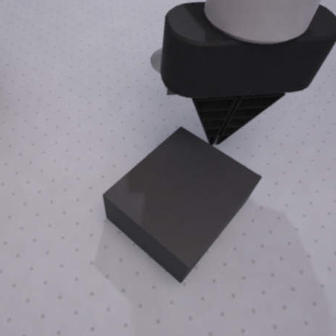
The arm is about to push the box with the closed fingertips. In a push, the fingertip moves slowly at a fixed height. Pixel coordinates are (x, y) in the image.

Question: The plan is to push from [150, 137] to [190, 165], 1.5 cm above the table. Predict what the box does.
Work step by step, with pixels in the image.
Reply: In the image, it goes mostly right.
The center of mass is at [180, 198].
The push's line passes above the center of mass.
Pushing right, above the center of mass, turns it clockwise.
Answer: It slides, and turns clockwise by about 25° (seen from above).
